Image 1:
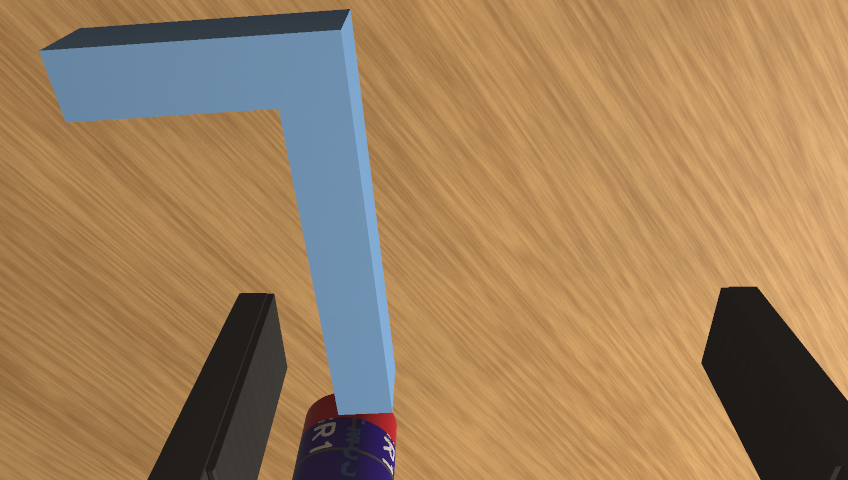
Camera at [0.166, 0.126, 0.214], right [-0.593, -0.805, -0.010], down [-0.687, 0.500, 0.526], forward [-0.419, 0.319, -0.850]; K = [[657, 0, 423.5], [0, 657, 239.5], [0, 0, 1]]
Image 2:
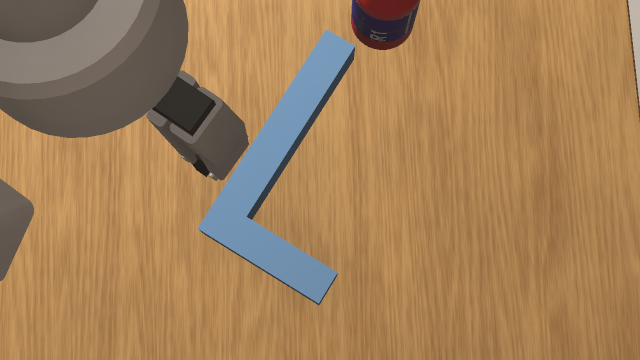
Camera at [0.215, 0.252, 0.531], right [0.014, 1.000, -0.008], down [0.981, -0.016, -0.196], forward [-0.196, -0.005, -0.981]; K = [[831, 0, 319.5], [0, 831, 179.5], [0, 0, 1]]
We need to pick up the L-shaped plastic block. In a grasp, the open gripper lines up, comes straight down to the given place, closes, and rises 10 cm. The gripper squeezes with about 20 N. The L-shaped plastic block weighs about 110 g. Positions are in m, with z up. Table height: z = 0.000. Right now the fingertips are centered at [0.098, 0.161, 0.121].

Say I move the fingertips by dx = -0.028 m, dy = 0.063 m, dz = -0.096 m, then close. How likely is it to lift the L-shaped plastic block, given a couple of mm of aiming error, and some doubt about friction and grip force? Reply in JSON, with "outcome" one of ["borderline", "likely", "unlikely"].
{"outcome": "borderline"}
